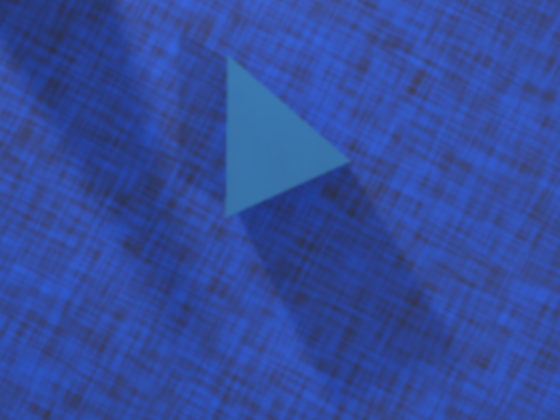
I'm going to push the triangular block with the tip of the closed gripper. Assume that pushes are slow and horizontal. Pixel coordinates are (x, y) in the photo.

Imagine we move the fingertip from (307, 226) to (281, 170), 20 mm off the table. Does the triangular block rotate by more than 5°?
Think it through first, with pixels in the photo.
In the photo, it goes mostly up.
The center of mass is at (271, 145).
The push's line passes through the center of mass.
Pushing up, through the center of mass, slides it with almost no turn.
Answer: No.
